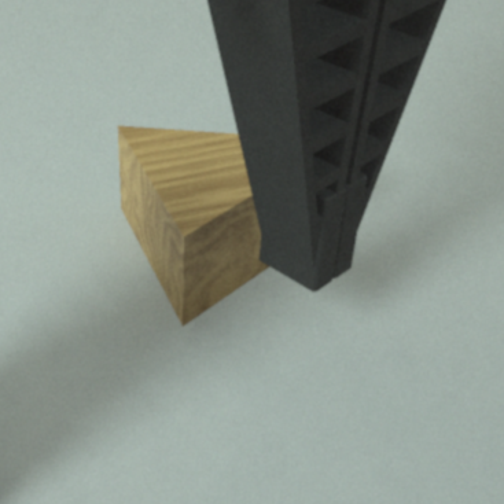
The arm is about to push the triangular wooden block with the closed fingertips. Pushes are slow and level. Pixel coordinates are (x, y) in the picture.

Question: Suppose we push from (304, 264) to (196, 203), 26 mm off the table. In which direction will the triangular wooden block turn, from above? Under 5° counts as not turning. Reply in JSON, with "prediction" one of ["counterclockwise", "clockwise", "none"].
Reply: {"prediction": "clockwise"}
